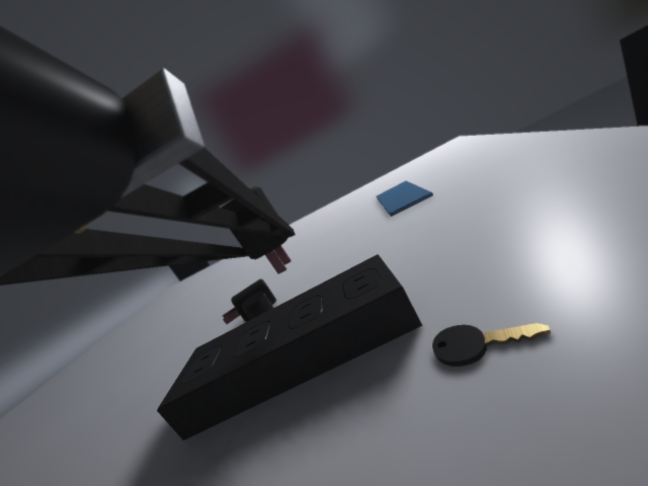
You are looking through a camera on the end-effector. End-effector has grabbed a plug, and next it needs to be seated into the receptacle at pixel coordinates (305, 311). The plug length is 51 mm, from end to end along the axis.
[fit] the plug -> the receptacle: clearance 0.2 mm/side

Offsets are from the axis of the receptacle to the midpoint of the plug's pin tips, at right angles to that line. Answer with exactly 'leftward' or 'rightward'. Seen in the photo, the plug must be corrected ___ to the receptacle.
leftward

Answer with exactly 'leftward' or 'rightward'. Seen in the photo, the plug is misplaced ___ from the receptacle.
rightward

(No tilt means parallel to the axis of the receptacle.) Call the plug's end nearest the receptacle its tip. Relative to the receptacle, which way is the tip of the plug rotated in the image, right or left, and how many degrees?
Right, 2 degrees

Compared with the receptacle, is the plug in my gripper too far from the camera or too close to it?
It's too far from the camera.
